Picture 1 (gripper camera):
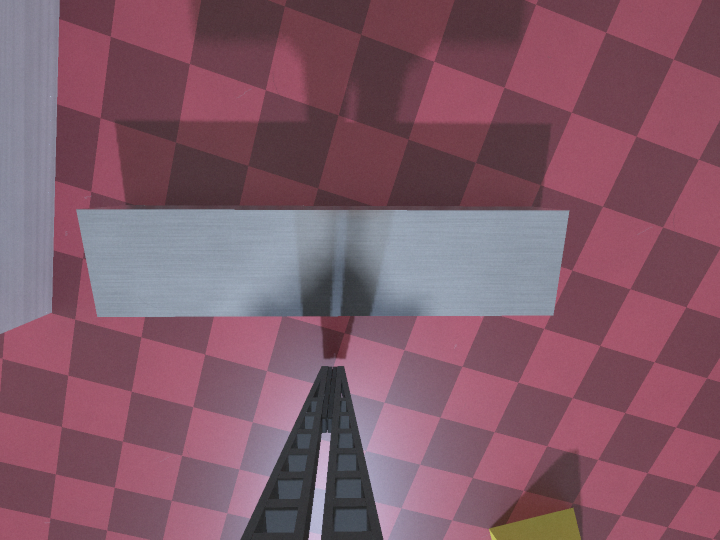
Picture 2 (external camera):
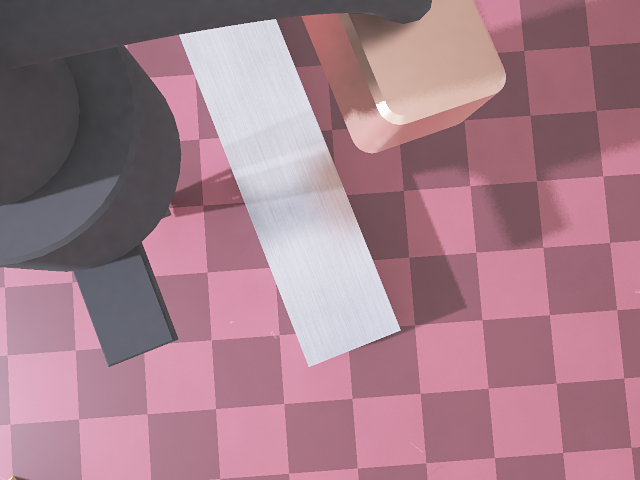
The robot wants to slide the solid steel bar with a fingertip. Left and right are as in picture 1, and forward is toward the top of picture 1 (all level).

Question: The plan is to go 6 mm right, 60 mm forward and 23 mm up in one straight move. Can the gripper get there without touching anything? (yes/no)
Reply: no
